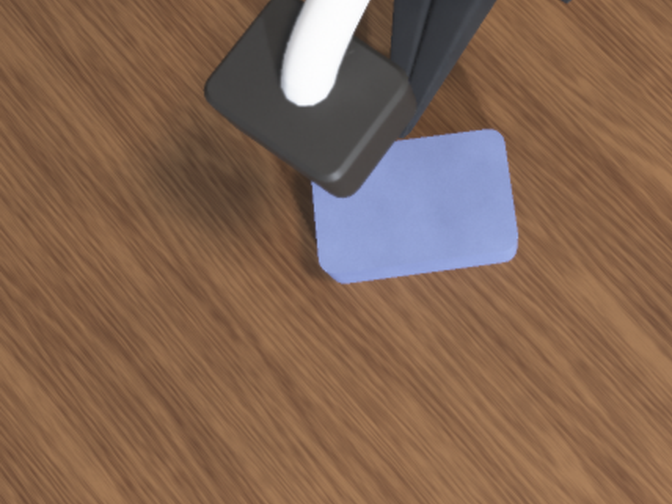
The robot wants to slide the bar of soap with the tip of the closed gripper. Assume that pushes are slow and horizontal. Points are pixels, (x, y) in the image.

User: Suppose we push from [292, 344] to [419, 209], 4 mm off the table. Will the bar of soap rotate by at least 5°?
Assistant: Yes
